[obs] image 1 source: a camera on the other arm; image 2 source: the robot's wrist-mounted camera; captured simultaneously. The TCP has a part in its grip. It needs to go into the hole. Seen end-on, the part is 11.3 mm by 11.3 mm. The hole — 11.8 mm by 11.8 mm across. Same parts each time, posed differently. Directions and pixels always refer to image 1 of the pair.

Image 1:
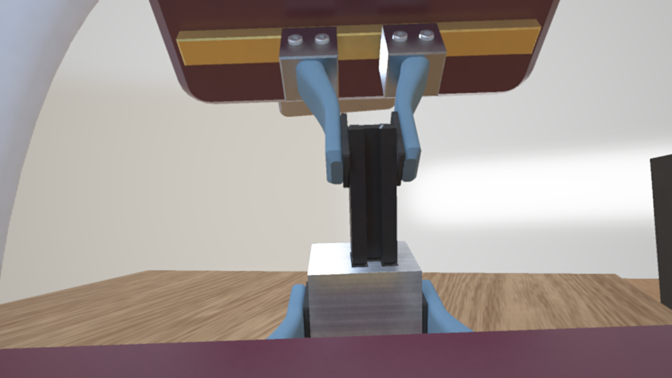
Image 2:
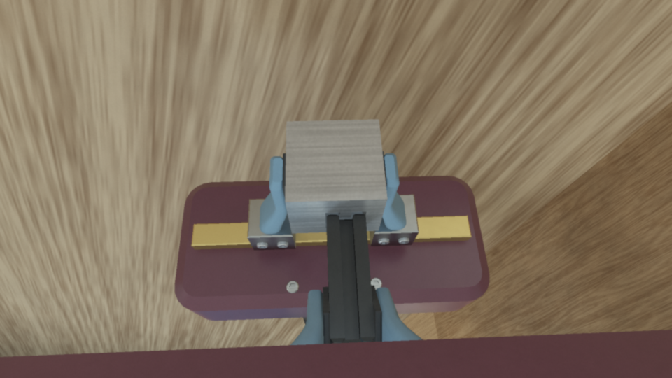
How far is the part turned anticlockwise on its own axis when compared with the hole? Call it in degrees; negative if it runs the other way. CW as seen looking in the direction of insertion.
0

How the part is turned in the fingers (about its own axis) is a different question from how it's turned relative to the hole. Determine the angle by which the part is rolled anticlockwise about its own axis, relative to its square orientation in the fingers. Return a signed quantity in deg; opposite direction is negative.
0

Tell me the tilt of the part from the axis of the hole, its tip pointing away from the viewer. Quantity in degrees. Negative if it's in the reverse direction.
0

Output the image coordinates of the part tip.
[372, 258]

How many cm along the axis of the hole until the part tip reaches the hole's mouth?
0.0 cm

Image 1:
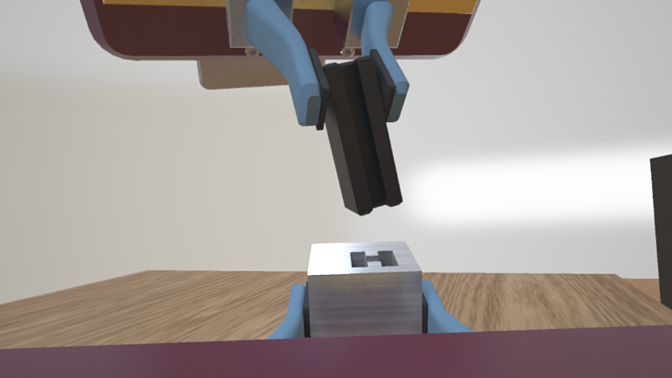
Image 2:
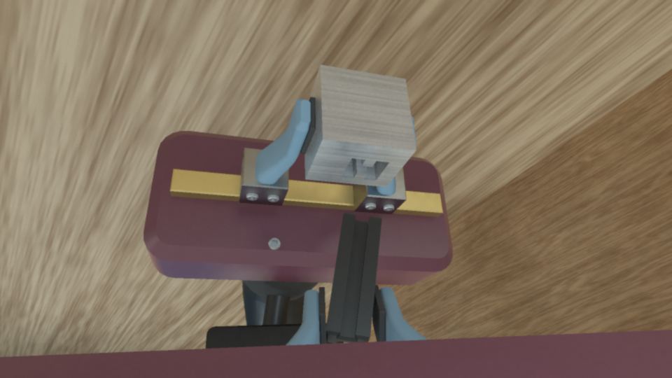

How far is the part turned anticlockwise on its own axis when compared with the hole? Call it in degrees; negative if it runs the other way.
15

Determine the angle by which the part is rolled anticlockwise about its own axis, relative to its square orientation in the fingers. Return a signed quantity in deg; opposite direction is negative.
0

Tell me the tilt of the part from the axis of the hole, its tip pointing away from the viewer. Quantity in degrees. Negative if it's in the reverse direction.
0

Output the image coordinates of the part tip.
[373, 207]

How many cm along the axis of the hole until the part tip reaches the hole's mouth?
1.5 cm

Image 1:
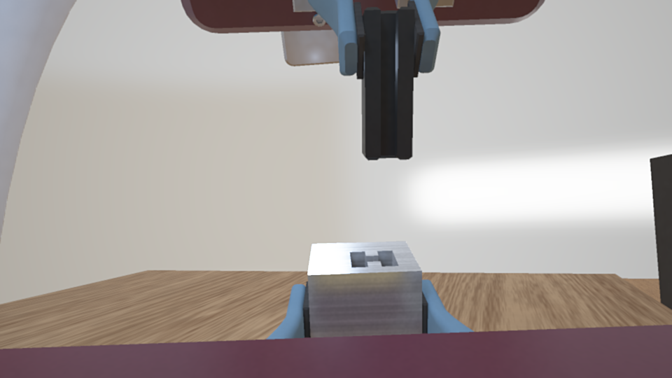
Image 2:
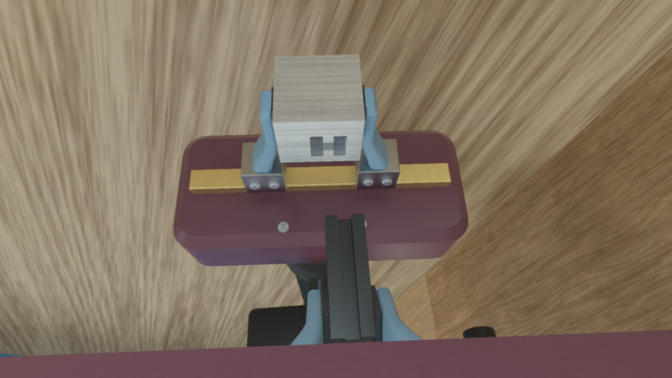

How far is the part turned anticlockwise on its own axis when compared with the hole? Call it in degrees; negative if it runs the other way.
0

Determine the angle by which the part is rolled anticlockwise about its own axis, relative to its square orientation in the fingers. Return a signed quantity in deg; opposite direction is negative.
0

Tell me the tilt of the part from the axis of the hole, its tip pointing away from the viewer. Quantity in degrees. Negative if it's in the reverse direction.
0

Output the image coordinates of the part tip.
[385, 157]

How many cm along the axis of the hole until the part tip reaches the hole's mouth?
2.7 cm

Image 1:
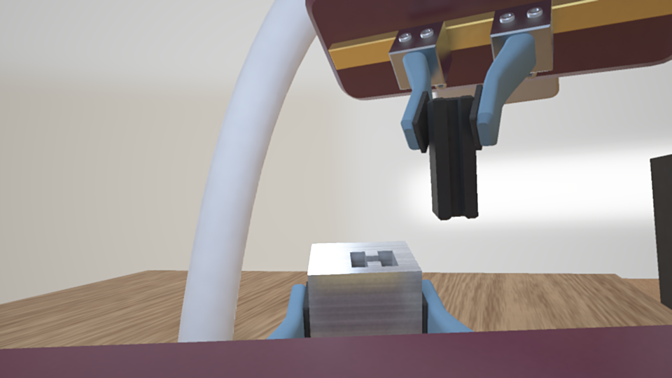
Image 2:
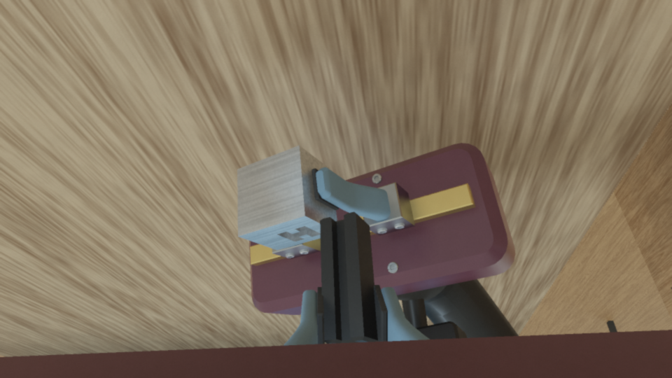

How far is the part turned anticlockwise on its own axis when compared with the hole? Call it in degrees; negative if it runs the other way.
-4

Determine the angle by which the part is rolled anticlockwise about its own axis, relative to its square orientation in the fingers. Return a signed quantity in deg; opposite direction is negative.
25

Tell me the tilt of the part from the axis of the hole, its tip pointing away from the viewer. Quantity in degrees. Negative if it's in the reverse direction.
-3

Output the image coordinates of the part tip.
[454, 216]

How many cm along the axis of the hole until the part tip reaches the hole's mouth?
0.6 cm

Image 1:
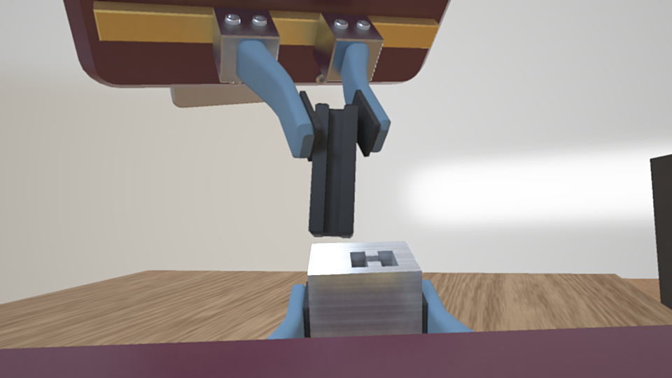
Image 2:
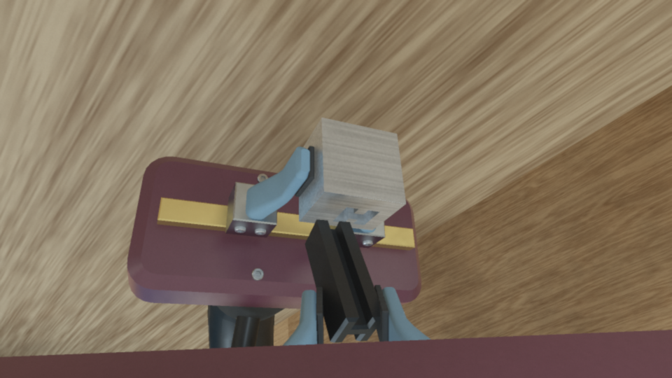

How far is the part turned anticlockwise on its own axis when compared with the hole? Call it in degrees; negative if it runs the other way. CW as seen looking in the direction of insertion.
-2

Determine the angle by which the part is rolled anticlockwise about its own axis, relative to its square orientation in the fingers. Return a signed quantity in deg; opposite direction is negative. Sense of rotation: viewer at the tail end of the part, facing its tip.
-22

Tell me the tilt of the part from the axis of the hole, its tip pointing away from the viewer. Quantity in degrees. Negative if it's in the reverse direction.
-22

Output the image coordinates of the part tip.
[331, 236]

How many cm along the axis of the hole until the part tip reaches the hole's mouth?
0.6 cm
